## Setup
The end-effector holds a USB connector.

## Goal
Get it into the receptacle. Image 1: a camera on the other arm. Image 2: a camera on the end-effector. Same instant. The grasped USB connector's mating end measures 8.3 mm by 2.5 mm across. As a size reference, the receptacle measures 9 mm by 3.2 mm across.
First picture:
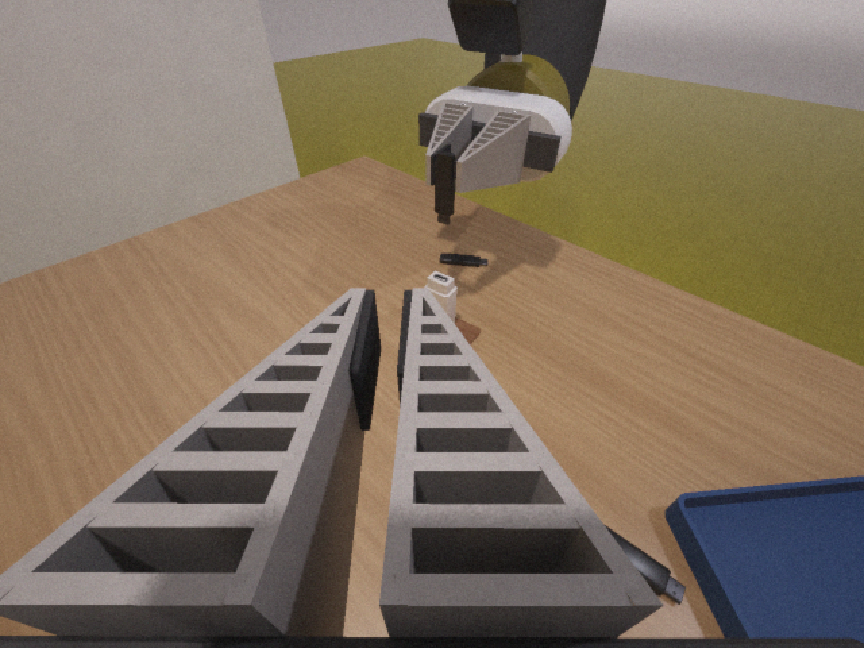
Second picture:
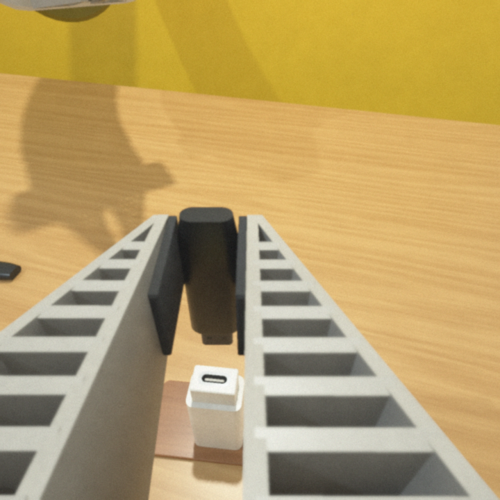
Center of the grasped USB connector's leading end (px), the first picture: [443, 222]
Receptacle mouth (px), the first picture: [440, 278]
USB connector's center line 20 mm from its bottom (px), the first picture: [444, 191]
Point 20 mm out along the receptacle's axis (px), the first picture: [441, 252]
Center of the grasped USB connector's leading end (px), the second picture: [217, 341]
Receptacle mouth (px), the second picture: [214, 378]
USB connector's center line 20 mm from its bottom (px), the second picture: [213, 290]
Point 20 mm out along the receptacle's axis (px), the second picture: [210, 344]
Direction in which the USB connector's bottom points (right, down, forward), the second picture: [0.00, 0.75, 0.66]
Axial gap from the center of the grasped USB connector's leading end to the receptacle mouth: 34.9 mm
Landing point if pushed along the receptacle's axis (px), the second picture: [223, 404]
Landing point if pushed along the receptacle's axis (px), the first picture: [442, 269]

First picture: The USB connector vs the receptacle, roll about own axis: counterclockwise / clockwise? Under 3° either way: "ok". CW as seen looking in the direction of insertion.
Counterclockwise

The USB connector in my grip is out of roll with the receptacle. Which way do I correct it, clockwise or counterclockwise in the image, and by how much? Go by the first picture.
Clockwise, by 6°.

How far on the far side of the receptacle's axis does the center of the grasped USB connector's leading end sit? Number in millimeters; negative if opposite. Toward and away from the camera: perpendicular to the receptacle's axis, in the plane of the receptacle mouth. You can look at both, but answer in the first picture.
+9.9
